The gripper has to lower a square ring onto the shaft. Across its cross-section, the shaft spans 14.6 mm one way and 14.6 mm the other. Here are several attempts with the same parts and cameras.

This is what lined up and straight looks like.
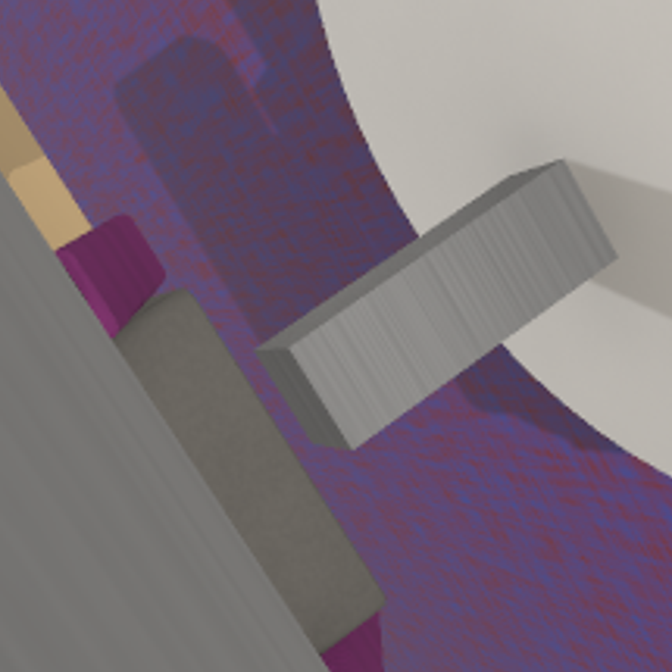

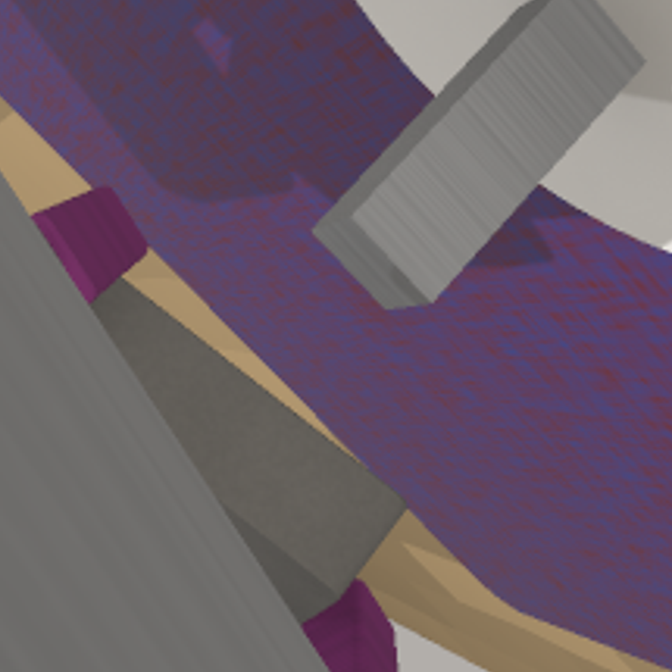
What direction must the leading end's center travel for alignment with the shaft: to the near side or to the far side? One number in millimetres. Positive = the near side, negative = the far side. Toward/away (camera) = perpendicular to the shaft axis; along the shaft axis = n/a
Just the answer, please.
0.5
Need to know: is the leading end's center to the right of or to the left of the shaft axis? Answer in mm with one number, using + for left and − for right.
-1.8
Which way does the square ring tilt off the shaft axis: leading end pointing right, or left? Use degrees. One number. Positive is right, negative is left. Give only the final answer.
-2.8
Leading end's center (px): [240, 429]
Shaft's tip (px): [369, 265]
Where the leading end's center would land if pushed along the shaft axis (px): [379, 276]

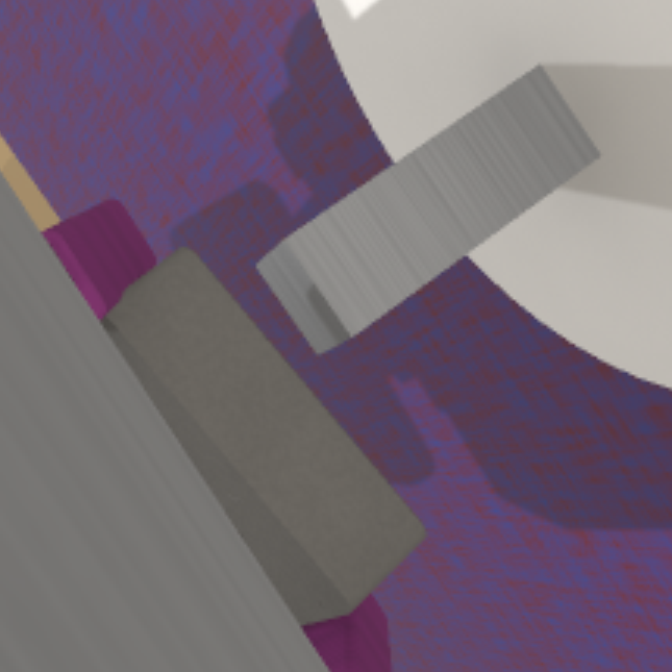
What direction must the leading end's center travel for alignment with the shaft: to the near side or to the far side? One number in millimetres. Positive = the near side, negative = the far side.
-2.5
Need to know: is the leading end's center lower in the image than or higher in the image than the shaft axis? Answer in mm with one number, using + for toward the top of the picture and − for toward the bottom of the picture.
-9.6
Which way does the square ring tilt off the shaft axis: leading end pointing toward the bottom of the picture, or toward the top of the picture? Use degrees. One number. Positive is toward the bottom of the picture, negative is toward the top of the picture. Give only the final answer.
-4.0
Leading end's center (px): [250, 431]
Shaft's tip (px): [301, 300]
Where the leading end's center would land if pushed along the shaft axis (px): [351, 357]

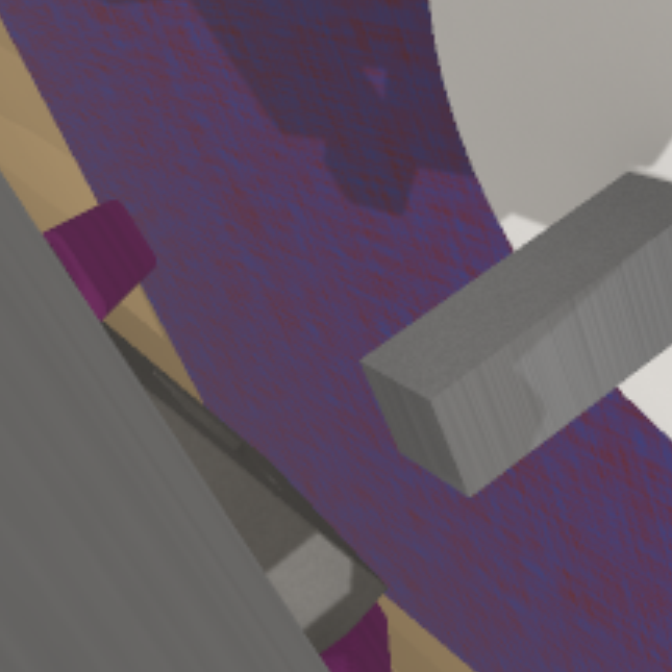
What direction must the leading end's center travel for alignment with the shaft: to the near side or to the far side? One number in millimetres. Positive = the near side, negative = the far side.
10.1
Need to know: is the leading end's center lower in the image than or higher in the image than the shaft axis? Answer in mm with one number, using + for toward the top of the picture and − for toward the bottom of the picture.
13.7
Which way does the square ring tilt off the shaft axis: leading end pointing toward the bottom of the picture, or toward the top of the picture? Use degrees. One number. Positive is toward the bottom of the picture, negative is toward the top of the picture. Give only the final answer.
-12.8
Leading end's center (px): [215, 427]
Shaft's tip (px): [413, 428]
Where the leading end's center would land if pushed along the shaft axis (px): [326, 350]

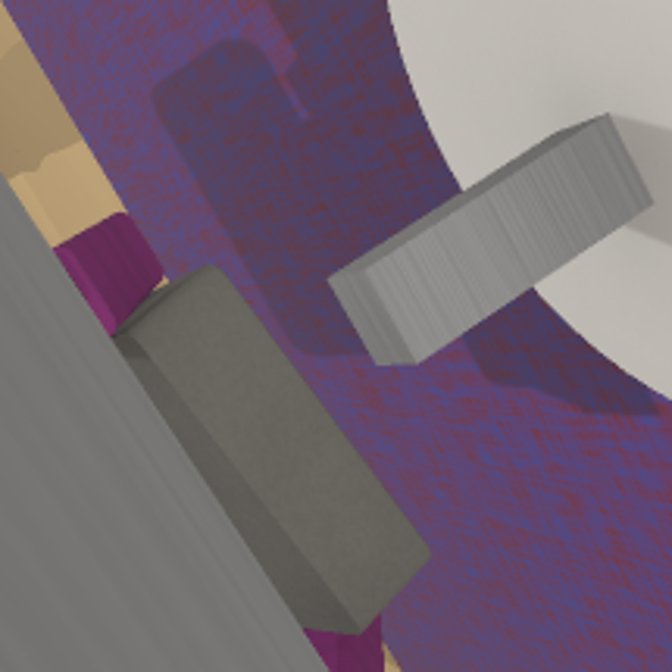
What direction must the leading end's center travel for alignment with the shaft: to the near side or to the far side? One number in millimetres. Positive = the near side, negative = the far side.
-14.4
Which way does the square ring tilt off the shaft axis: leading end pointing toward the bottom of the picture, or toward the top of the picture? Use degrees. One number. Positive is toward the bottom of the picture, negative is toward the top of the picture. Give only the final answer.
-8.3
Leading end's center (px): [248, 429]
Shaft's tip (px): [370, 320]
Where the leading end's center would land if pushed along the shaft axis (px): [415, 318]

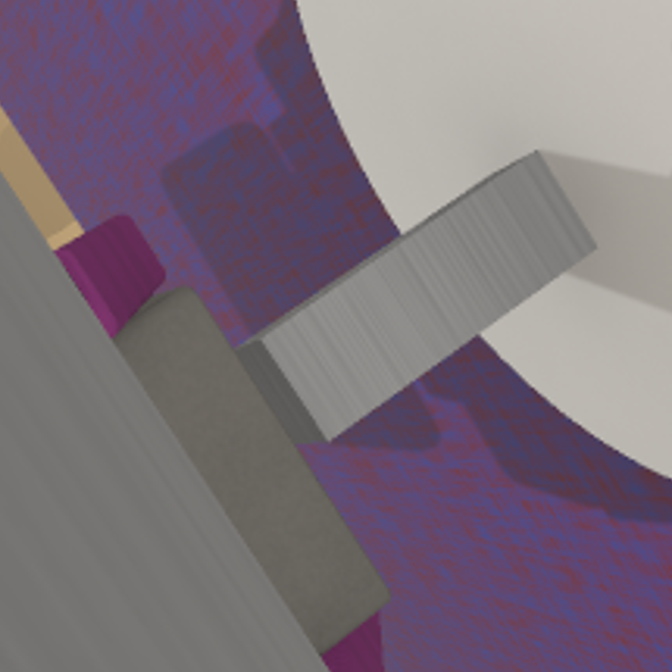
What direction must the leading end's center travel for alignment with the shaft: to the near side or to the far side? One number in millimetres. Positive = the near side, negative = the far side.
0.5
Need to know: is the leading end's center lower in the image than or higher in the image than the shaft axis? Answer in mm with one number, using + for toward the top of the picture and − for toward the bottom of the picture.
-2.0
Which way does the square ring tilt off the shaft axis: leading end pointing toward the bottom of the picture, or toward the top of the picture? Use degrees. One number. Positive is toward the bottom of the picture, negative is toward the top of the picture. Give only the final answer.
-0.7
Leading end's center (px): [241, 440]
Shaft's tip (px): [278, 394]
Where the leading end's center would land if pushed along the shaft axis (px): [287, 408]
